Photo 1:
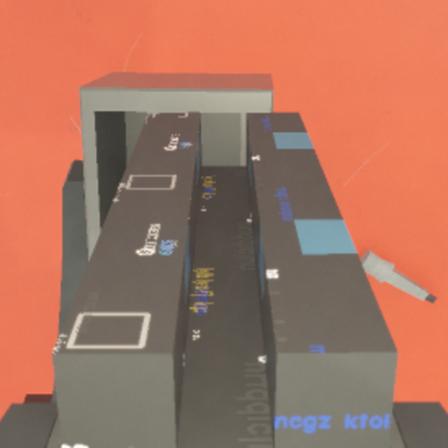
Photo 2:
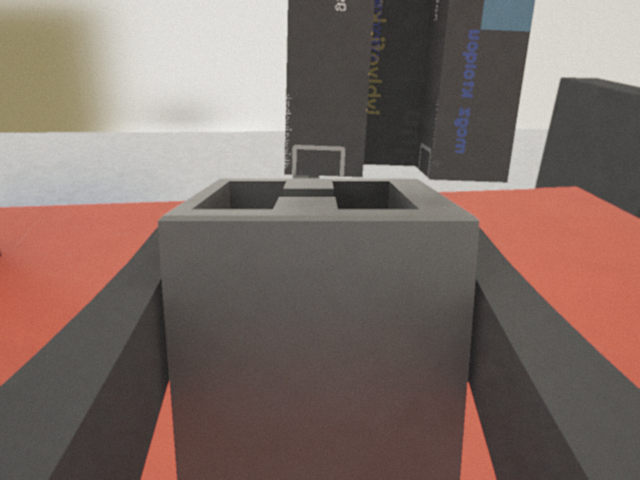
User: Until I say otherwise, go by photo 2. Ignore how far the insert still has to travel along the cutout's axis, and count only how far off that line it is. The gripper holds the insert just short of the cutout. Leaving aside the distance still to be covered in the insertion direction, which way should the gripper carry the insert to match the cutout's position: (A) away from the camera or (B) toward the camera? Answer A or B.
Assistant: B

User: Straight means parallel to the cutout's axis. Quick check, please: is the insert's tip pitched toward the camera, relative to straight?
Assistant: No

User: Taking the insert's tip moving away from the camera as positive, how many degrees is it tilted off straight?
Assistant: 4°

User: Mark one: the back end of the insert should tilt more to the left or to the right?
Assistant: left

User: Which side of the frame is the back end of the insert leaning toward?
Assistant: Right

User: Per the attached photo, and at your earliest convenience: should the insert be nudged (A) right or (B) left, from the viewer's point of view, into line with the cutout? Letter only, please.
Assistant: B

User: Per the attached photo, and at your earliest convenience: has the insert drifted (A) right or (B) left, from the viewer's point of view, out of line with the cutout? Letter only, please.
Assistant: A

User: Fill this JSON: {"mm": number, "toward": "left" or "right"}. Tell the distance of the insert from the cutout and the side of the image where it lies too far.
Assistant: {"mm": 15.0, "toward": "right"}
